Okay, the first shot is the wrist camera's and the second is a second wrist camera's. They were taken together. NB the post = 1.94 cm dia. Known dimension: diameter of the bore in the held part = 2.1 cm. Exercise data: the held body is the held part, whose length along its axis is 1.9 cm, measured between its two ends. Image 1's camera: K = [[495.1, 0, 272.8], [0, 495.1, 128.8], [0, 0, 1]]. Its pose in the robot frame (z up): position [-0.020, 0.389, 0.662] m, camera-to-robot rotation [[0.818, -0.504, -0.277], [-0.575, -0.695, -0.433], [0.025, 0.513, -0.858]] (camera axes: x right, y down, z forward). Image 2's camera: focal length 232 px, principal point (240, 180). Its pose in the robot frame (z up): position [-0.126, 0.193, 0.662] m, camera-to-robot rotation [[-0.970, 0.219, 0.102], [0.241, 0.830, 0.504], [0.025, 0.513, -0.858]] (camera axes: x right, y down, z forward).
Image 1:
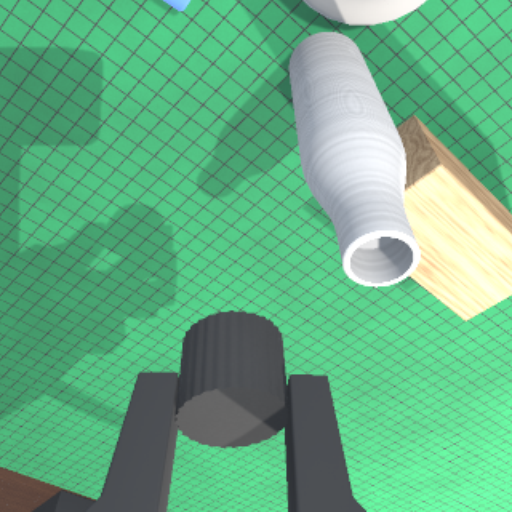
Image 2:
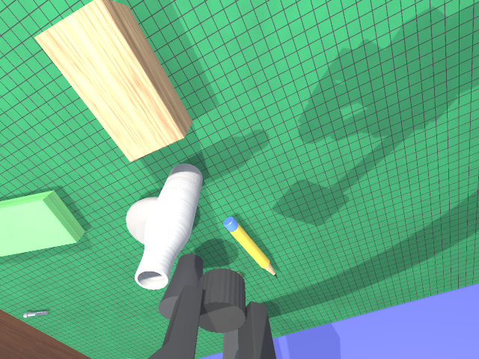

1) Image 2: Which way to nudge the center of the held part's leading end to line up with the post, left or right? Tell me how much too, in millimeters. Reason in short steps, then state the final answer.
Leading end at (222, 284), post at (151, 279)
Gap along the axis ≈ 7.6 mm
Pushed straight on, it lands at (222, 272)
Its miss has a component of 68.7 px right
Scale that way ≈ 1.73 px/mm
Offset = 68.7 / 1.73 = 39.7 mm
Final answer: Left, 39.7 mm
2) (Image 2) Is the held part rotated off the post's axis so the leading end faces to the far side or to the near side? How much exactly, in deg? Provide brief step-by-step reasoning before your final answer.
If it were straight, the held part would be seen about 55° from end-on
It's seen about 53° from end-on
Its rear end leans 55 - 53 = 2° to the near side, so its leading end points to the far side
Final answer: Far side, 2°
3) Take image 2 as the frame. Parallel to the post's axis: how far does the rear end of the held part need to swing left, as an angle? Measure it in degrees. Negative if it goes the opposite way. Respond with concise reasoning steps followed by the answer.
Leading end at (222, 284)
10 mm back along its center line: (220, 301)
If it were straight, that would be at (221, 301)
The difference has a component of 0.7 px left
At about 1.92 px/mm, that's 0.7 / 1.92 = 0.4 mm
Its rear end leans asin(0.4 / 10) = 2° that way, so its leading end points right
Final answer: -2
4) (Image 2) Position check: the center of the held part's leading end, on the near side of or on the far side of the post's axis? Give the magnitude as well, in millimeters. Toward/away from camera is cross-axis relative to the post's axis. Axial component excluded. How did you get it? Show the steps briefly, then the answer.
Image 2: leading end at (222, 284), post at (151, 279)
Image 1: leading end at (233, 343), post at (381, 260)
Let g be the gap along the axis, d the offset away from image 2's camera, and s the offset to the right in image 2
s ≈ 39.6 mm
In image 2 it looks -5.6 mm out along the axis: 0.83 g + 0.55 d - 0.09 s = -5.6
In image 1 it looks 10.9 mm out along the axis: 0.74 g - 0.67 d - 0.12 s = 10.9
Solving: g = 7.5 mm, d = -15.1 mm
Final answer: Near side, 15.1 mm
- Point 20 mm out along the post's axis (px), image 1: (401, 330)
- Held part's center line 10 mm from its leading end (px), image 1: (233, 380)
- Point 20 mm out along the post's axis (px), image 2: (139, 314)
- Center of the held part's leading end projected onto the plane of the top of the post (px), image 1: (234, 318)
